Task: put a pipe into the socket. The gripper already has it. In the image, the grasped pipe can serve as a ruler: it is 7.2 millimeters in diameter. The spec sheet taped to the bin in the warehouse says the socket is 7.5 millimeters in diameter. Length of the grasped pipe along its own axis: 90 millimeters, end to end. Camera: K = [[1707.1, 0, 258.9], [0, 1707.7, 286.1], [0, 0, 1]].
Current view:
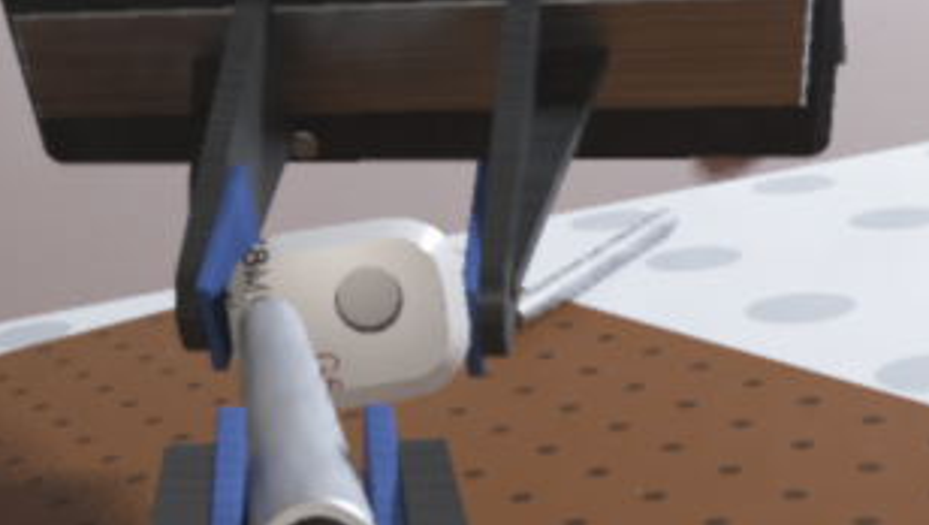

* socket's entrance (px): (368, 300)
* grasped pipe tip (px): (270, 333)
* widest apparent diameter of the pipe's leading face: 68 px
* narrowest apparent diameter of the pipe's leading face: 67 px
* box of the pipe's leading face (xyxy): [236, 299, 304, 366]
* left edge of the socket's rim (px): (335, 300)
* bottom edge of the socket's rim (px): (368, 334)
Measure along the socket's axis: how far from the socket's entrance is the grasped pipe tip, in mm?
Hard to tell from nearly end-on: probably 0 to 15 mm. A side view would help.
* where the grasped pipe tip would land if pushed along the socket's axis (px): (274, 328)
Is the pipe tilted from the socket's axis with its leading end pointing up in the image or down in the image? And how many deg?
up, 5 degrees
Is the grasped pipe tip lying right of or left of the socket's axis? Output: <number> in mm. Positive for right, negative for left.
-10.4
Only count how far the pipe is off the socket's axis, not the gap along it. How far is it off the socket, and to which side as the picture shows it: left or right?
10.4 mm to the left
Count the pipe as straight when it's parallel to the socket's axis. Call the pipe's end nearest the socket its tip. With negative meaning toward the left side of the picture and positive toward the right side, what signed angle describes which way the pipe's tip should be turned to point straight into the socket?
+5°
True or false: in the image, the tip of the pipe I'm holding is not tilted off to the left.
False
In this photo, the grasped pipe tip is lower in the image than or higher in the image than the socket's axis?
lower
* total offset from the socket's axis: 10.9 mm
